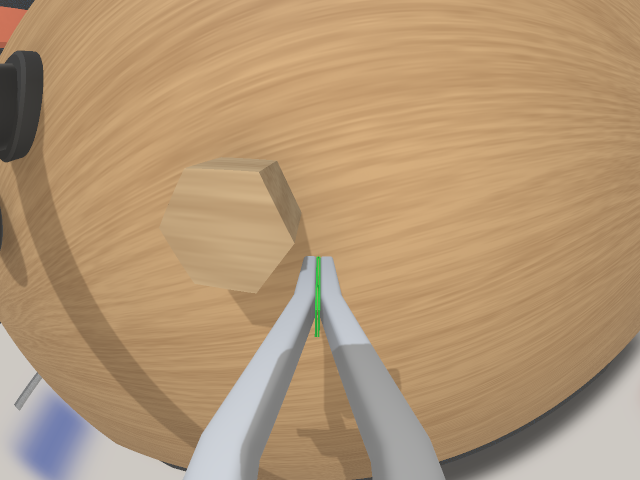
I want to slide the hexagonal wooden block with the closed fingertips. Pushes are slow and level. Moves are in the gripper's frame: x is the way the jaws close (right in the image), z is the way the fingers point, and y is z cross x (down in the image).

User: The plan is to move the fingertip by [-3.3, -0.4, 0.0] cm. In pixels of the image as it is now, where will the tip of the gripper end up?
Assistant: [244, 259]

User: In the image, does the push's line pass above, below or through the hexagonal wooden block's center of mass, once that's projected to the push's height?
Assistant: Below it

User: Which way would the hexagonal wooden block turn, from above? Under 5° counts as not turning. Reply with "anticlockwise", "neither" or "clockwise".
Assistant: clockwise

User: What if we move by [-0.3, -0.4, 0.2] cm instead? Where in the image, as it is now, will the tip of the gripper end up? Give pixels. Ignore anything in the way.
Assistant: [311, 257]
